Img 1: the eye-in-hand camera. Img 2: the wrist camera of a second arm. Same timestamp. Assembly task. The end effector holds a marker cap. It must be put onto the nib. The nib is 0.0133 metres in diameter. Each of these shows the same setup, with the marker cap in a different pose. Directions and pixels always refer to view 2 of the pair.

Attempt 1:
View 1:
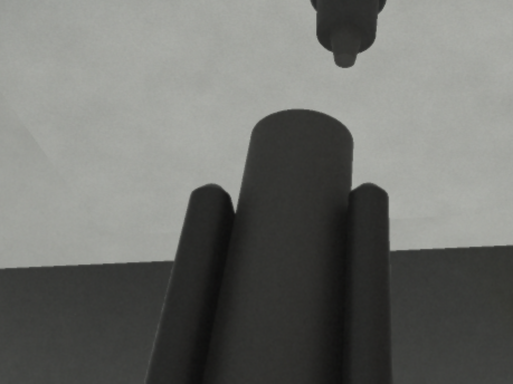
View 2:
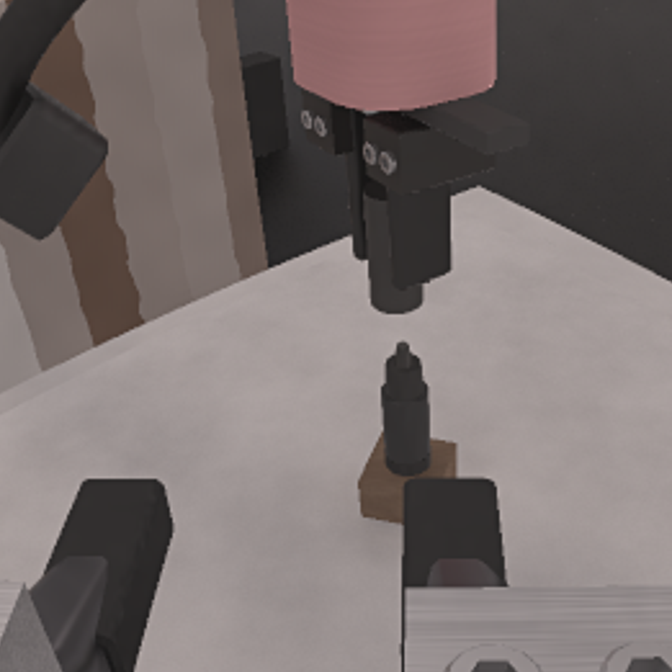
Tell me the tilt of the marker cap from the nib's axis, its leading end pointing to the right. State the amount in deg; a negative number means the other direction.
0
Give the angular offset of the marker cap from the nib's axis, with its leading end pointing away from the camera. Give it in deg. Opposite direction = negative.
0
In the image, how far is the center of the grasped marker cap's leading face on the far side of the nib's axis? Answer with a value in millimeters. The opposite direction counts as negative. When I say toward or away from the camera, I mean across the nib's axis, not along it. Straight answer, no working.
-7.4
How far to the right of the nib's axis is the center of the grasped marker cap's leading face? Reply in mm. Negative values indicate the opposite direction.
-1.1
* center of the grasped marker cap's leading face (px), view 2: x=396, y=300
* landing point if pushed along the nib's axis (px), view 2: x=399, y=358
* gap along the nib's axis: 22.2 mm

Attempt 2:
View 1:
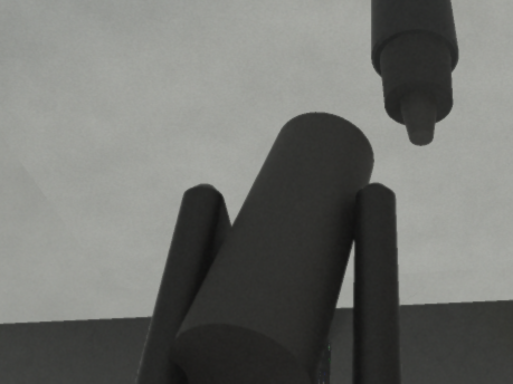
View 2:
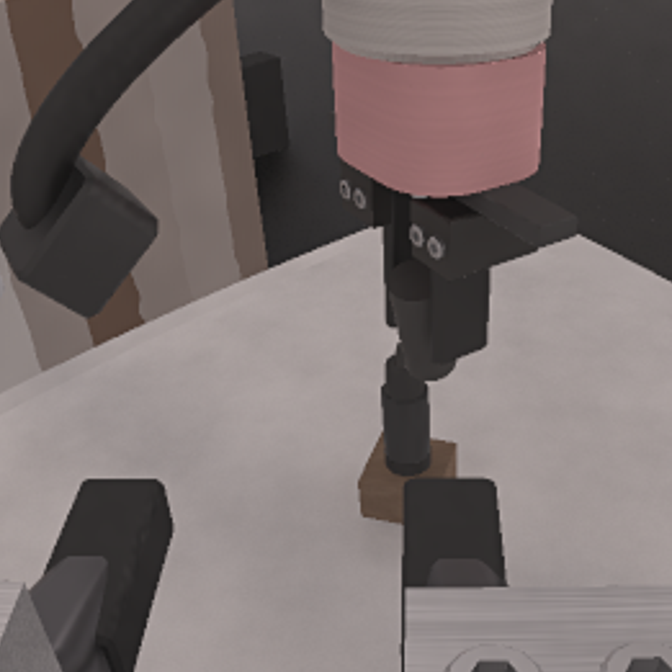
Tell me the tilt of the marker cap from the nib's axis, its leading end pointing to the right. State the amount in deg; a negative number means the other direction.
6
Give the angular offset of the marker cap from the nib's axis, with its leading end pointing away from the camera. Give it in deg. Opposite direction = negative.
16
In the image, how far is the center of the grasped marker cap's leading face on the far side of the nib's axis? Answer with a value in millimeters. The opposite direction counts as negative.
-13.0
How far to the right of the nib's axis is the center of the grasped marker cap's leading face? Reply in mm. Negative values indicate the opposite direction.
9.0
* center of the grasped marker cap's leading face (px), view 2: x=431, y=361
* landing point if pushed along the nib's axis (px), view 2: x=431, y=367
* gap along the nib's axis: 2.5 mm

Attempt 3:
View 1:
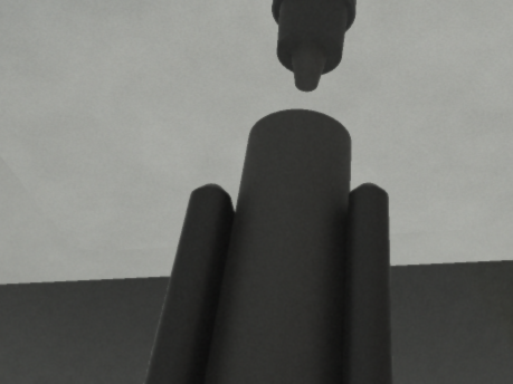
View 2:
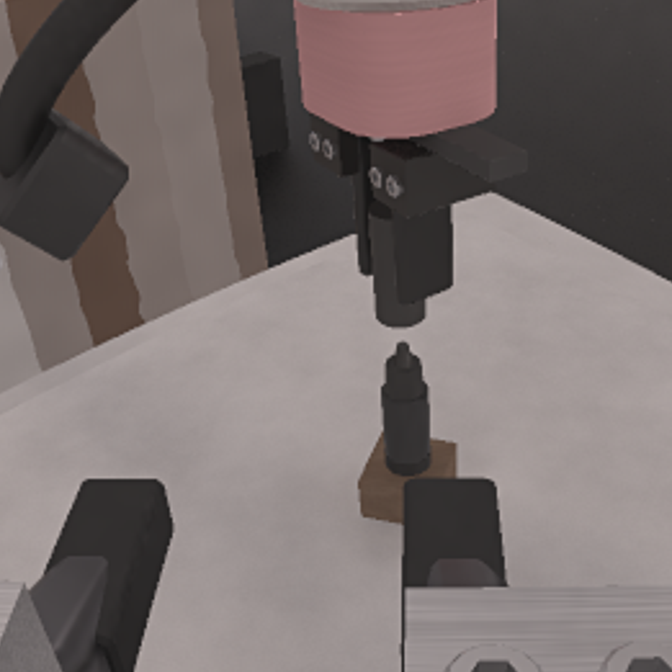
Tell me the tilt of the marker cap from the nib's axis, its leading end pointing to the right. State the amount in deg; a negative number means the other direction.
0
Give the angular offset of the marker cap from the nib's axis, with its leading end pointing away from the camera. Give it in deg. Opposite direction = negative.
0
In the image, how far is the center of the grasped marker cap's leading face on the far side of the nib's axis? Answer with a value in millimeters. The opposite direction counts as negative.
0.0
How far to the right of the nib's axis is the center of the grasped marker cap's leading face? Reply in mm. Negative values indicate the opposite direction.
0.0
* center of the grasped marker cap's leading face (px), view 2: x=401, y=314
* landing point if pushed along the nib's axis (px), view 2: x=402, y=344
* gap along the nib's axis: 12.0 mm
